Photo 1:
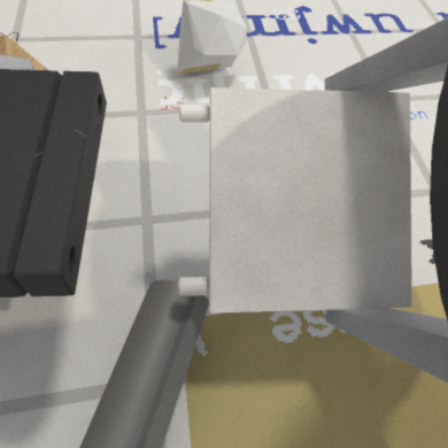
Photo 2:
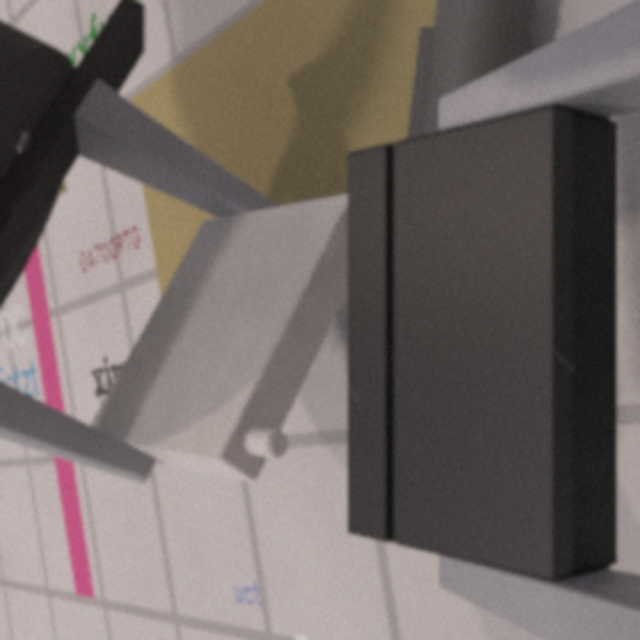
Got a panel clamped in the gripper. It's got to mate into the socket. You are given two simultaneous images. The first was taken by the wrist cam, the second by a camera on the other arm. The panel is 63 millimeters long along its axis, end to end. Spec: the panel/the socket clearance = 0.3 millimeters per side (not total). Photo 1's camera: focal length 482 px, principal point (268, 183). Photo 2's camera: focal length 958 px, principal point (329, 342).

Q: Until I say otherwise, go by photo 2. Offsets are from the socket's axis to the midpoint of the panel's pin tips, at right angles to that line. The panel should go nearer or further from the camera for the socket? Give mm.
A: Nearer, 9.2 mm.
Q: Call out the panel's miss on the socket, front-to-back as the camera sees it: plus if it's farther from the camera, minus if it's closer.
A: +9.2 mm
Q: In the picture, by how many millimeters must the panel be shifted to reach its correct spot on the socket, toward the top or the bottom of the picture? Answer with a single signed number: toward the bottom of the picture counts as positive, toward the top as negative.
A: +1.9 mm
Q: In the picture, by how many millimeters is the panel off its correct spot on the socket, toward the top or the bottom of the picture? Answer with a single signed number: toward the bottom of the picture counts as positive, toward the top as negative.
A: -1.9 mm
